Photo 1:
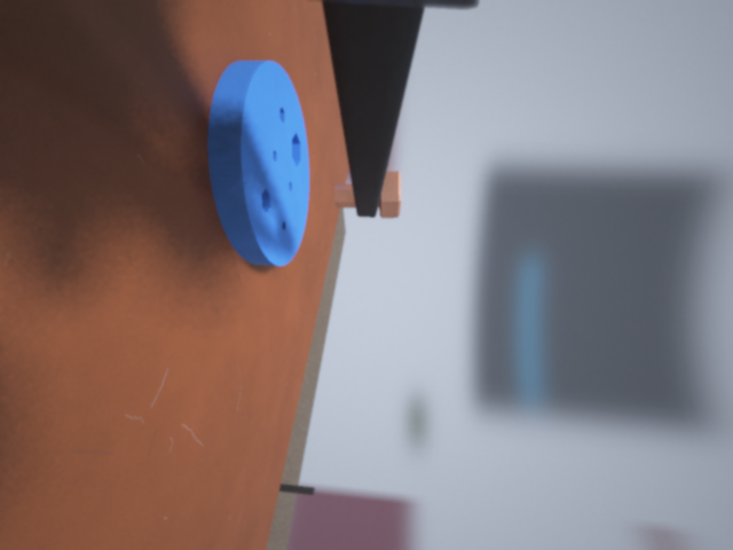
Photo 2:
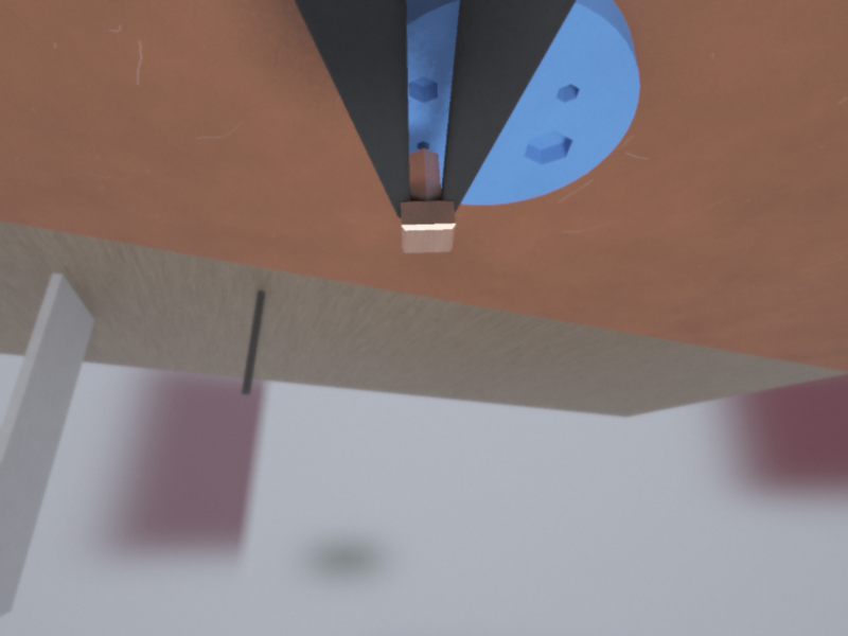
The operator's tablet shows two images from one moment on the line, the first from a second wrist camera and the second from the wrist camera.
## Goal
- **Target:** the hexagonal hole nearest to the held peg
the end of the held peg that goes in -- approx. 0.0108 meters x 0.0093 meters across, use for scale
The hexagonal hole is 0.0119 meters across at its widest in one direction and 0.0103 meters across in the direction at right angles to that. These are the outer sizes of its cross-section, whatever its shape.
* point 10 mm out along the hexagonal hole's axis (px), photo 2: (422, 112)
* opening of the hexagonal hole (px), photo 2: (423, 90)
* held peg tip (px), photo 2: (423, 160)
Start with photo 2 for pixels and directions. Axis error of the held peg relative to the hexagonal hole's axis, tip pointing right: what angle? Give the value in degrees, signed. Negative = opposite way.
-4
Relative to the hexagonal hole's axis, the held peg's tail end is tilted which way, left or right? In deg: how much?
4 degrees right
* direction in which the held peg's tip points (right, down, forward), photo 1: [-1.00, 0.00, 0.05]
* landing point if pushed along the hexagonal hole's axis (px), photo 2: (425, 76)
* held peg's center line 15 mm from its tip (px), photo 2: (425, 200)
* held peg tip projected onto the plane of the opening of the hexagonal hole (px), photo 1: (262, 193)
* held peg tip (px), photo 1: (336, 196)
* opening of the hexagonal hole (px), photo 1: (266, 200)
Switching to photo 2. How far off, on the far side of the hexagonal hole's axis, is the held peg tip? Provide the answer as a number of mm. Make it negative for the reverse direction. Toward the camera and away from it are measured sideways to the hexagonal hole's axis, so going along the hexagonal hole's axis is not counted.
-6.2
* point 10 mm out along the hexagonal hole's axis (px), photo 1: (286, 201)
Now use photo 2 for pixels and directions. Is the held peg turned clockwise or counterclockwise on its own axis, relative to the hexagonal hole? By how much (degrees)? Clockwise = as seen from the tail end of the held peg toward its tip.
1 degree clockwise
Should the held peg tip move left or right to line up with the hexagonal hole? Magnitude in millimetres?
0.5 mm left
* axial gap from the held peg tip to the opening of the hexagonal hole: 35.2 mm
